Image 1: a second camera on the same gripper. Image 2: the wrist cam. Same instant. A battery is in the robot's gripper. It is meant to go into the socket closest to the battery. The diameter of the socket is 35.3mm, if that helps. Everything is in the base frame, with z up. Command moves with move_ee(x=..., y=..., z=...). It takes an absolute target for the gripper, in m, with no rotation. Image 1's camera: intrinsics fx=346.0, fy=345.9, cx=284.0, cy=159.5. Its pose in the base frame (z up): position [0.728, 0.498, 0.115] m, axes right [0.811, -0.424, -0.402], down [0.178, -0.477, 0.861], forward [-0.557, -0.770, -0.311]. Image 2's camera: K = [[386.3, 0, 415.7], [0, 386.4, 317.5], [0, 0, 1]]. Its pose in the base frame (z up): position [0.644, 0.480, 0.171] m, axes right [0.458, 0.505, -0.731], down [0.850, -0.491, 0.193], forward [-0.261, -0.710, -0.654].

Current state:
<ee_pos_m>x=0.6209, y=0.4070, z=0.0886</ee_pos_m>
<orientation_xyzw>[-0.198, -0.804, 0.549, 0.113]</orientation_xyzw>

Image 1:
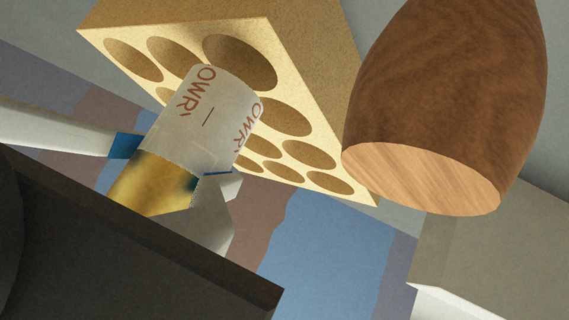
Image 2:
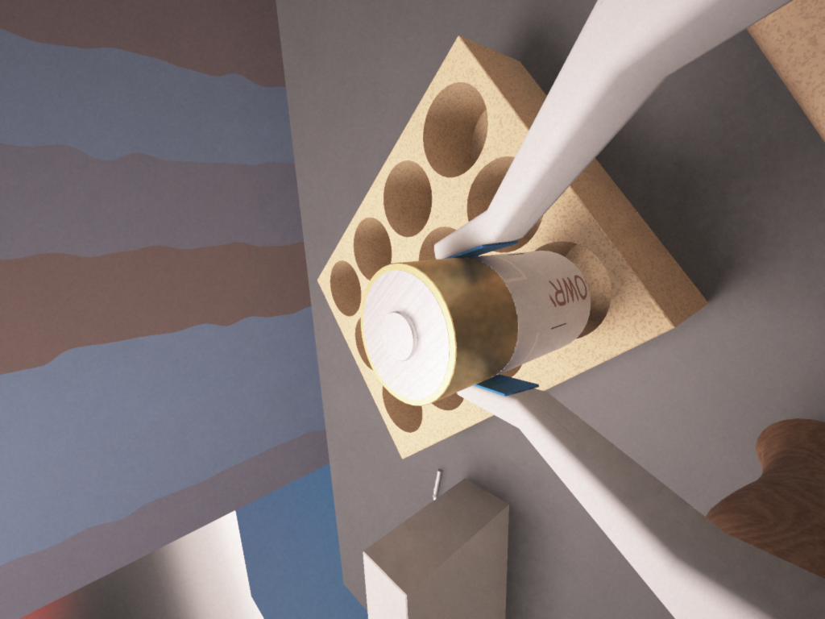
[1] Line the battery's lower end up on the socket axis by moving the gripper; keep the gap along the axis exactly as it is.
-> move_ee(x=0.6197, y=0.4072, z=0.0886)
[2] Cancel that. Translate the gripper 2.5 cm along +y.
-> move_ee(x=0.6209, y=0.4320, z=0.0886)
